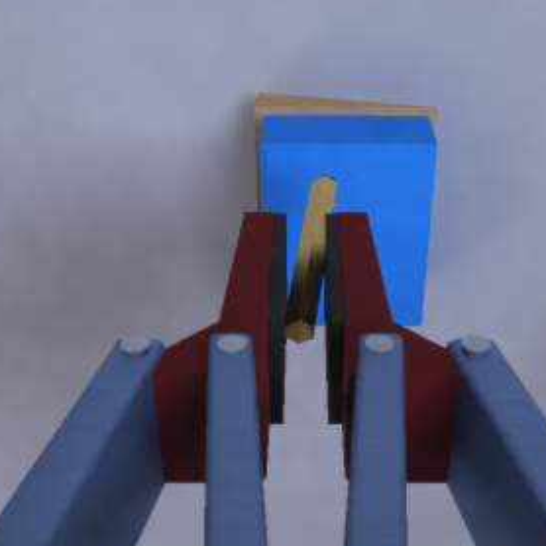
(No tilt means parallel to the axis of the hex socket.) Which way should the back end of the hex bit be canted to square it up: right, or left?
It should be canted right.

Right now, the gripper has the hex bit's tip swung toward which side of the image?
Right

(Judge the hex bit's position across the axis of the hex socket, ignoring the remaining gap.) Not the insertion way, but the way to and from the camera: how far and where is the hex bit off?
11.2 mm too close to the camera

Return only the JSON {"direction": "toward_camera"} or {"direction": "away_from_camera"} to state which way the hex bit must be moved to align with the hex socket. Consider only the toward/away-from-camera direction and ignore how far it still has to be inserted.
{"direction": "away_from_camera"}

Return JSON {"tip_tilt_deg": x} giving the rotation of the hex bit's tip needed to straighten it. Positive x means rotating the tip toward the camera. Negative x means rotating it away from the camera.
{"tip_tilt_deg": -9}

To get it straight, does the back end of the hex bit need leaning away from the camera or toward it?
Toward the camera

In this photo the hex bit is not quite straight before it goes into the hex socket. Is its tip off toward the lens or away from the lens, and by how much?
Toward the lens, 9°
